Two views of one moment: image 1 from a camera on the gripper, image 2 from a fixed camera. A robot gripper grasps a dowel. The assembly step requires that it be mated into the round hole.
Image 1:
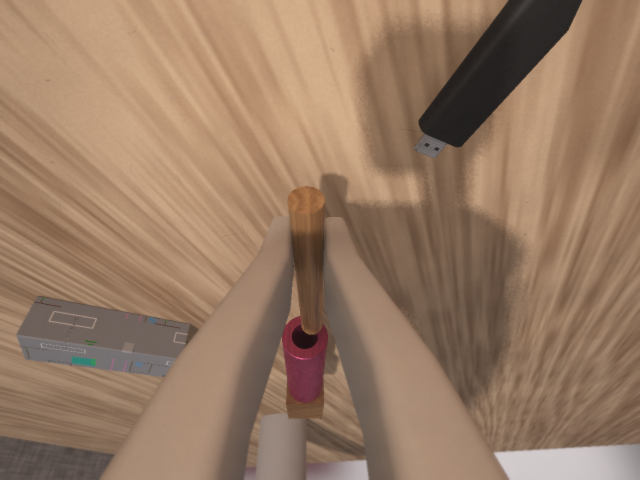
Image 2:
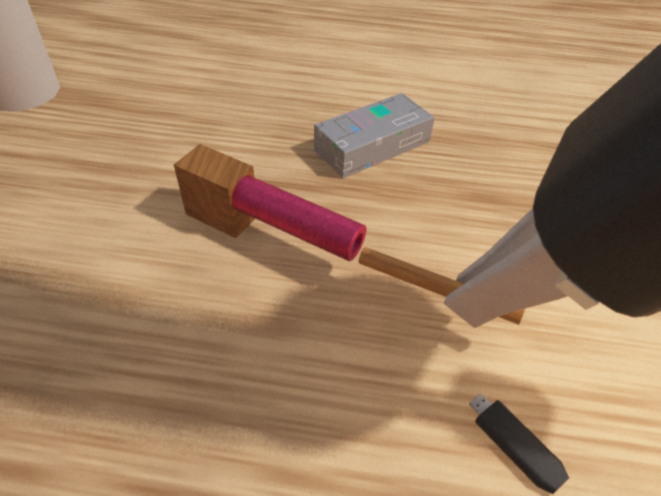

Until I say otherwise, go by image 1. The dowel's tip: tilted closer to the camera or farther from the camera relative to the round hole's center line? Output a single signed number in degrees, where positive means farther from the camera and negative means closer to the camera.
3.2
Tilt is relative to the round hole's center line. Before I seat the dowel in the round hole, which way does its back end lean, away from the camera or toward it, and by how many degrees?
Toward the camera, by 3.2 degrees.
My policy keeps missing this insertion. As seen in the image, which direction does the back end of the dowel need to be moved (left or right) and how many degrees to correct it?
Right, 1.7 degrees
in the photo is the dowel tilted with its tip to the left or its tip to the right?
right
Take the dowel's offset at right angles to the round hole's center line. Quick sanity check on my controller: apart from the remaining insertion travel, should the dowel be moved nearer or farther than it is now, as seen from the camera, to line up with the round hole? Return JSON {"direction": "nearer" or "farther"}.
{"direction": "nearer"}
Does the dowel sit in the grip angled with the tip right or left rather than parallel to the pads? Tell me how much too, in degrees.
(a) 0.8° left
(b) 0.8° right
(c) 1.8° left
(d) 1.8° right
d
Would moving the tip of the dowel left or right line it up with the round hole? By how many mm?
Left, 3.0 mm
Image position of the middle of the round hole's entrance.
(304, 336)
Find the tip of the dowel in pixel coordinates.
(311, 324)
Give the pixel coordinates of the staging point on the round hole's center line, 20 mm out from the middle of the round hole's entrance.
(304, 315)
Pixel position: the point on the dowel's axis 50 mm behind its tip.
(309, 265)
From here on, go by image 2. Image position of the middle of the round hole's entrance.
(357, 243)
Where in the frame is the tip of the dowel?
(362, 255)
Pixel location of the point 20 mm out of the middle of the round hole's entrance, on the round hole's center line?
(392, 259)
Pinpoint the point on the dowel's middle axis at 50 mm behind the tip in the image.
(456, 290)
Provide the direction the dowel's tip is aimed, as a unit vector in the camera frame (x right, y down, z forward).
[-0.88, -0.34, 0.33]
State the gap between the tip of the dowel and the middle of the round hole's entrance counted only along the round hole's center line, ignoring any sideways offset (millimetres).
4.7 mm
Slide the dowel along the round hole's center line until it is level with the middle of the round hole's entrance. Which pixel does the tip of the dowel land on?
(354, 251)
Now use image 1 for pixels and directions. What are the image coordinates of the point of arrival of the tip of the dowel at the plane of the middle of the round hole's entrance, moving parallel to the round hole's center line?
(311, 328)
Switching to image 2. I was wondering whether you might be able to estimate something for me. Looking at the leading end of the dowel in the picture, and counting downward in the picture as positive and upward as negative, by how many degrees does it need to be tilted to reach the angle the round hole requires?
-3.4°
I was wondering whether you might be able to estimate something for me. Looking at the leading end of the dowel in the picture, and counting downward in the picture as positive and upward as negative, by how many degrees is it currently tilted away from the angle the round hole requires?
+3.4°
